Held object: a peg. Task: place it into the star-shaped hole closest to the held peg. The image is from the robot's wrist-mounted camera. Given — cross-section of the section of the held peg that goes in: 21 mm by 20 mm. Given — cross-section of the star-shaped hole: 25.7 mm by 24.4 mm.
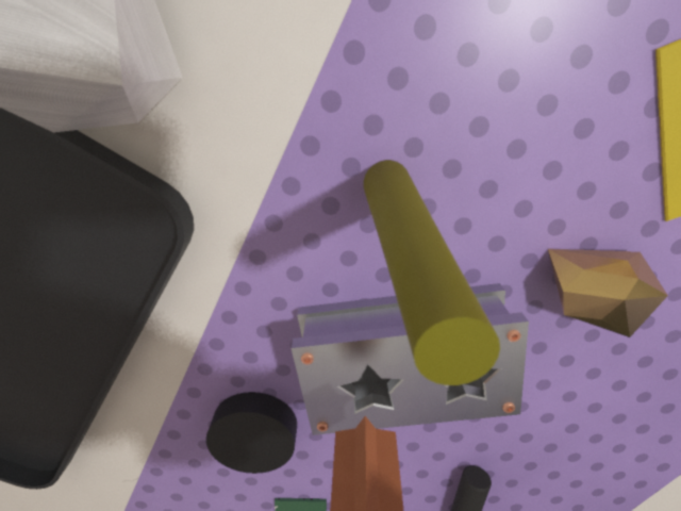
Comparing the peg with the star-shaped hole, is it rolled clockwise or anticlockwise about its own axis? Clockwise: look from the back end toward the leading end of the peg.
clockwise
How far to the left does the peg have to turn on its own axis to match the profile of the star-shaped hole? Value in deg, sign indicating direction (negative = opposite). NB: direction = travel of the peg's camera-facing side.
6
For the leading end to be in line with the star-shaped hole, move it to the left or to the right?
right
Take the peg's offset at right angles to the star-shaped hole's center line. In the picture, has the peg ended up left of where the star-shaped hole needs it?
Yes
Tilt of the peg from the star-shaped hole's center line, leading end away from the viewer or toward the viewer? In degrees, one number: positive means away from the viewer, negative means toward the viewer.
1
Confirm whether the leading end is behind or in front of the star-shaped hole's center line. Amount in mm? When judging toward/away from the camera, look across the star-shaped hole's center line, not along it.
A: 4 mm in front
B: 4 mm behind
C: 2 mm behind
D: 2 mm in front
A
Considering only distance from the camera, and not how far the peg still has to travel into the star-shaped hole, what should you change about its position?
Move it farther from the camera
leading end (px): (365, 436)
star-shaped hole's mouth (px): (371, 391)
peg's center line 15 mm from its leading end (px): (366, 475)
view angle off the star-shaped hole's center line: 45°
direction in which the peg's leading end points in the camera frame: [0.04, -0.42, 0.91]
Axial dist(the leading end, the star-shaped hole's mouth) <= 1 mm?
no
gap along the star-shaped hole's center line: 25 mm
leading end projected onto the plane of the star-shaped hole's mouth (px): (362, 385)
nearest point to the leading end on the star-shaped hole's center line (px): (376, 443)
